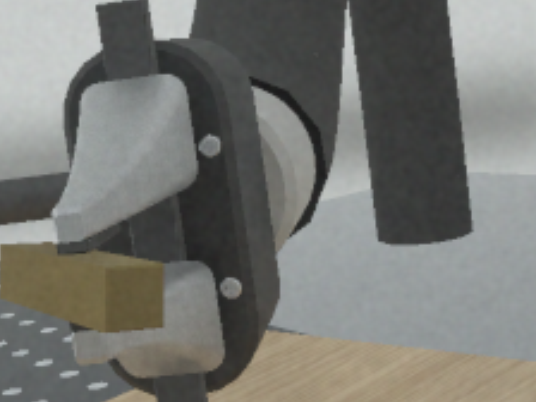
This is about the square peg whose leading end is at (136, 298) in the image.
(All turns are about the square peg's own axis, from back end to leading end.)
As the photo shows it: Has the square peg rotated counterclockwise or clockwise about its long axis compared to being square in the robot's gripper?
clockwise

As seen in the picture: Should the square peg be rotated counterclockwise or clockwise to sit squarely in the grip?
counterclockwise
